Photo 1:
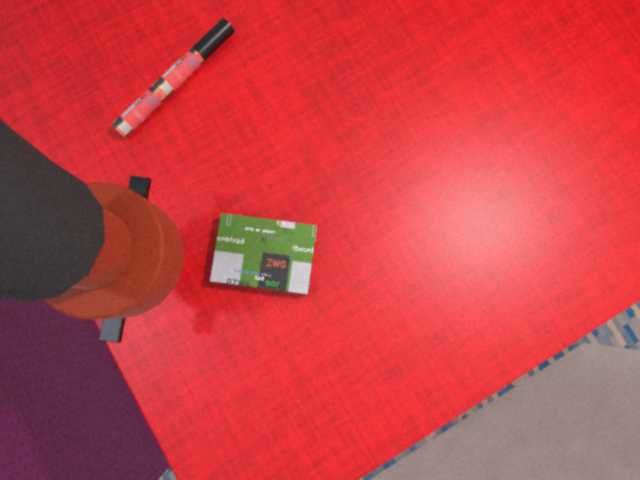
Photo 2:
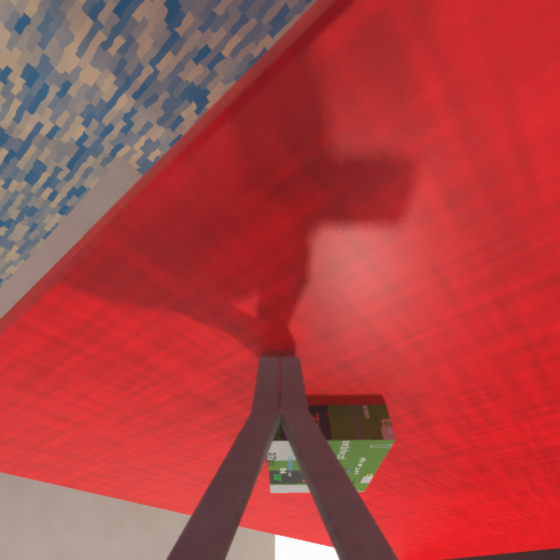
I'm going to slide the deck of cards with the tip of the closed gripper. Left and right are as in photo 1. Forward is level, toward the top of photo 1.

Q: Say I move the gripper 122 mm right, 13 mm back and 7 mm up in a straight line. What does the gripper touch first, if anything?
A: The deck of cards
